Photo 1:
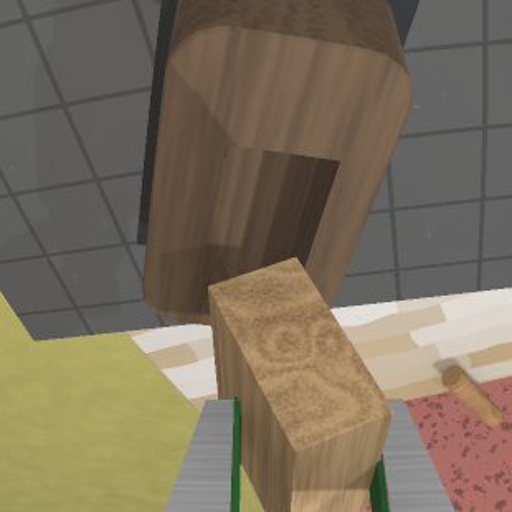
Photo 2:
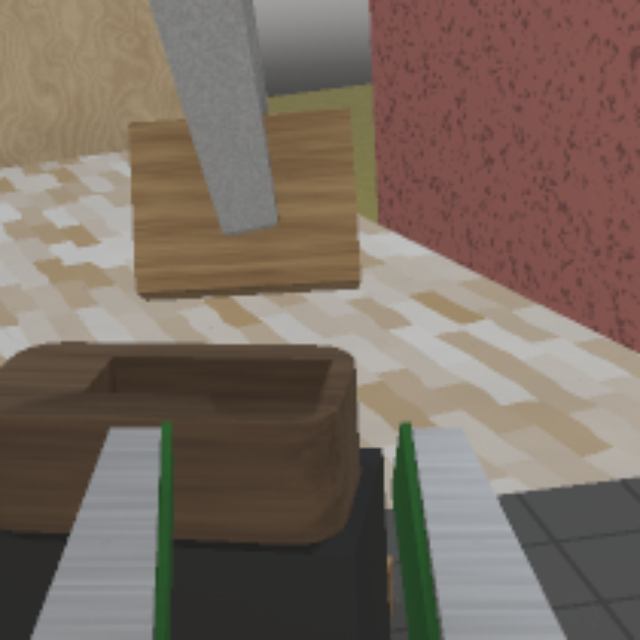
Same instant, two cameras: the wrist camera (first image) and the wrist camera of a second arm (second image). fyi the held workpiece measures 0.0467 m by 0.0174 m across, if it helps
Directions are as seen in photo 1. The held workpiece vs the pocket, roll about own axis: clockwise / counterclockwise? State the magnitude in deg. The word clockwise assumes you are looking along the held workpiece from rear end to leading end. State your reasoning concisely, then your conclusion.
Across its leading end, its midline runs from [214, 360] to [292, 332]
Matched to the pocket, that would run from [214, 356] to [291, 337]
So it's rolled about 10° counterclockwise
Answer: 10° counterclockwise
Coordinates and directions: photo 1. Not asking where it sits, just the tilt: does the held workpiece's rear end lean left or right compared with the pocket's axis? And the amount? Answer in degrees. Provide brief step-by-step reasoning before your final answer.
Leading end at [254, 346]
30 mm back along its center line: [319, 466]
If it were straight, that would be at [252, 479]
The difference has a component of 66.5 px right
At about 5.45 px/mm, that's 66.5 / 5.45 = 12.2 mm
Its rear end leans asin(12.2 / 30) = 24° that way, so its leading end points left
Answer: 24° right
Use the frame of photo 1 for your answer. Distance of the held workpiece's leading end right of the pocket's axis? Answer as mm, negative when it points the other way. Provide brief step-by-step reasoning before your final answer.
Leading end at [254, 346], pocket at [260, 244]
Gap along the axis ≈ 19.2 mm
Pushed straight in, it lands at [254, 275]
Its miss has a component of 5.0 px left
Scale that way ≈ 4.65 px/mm
Offset = 5.0 / 4.65 = 1.1 mm
Answer: -1.1
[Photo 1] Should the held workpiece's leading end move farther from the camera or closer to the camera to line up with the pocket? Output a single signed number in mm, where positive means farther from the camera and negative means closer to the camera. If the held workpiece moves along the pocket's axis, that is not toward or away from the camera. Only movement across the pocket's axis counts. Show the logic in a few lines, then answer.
Photo 1: leading end at [254, 346], pocket at [260, 244]
Photo 2: leading end at [249, 291], pocket at [210, 375]
Let g be the gap along the axis, d the offset away from photo 1's camera, and s the offset to the right in photo 1
s ≈ -1.1 mm
In photo 1 it looks 20.8 mm out along the axis: 0.73 g + 0.69 d = 20.8
In photo 2 it looks 9.8 mm across the axis (right is positive): 1.0 d + 0.09 s = 9.8
Solving: g = 19.1 mm, d = 9.9 mm
Answer: -9.9
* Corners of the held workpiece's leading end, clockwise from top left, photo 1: [207, 285], [296, 256], [289, 393], [220, 419]
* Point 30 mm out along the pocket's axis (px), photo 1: [259, 362]
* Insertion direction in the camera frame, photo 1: [0.00, -0.77, 0.63]
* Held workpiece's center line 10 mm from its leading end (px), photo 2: [247, 244]
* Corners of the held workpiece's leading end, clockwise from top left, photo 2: [135, 293], [361, 280], [358, 289], [145, 301]
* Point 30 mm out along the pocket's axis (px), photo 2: [199, 243]
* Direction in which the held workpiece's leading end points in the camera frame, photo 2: [0.05, 0.99, -0.14]
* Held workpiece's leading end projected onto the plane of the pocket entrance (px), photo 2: [255, 375]
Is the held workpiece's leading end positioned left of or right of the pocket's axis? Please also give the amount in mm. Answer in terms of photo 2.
9.9 mm right
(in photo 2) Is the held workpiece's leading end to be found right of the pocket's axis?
Yes
